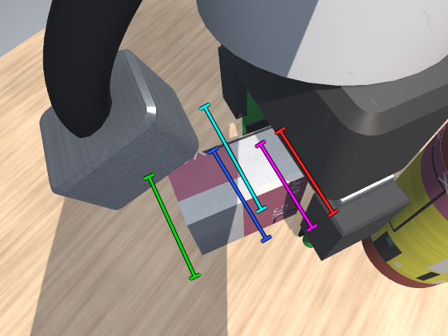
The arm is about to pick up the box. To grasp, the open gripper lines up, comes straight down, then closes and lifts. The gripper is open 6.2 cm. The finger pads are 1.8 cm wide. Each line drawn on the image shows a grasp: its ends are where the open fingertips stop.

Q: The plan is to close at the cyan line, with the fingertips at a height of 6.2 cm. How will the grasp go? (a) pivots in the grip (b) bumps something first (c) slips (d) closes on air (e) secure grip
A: d
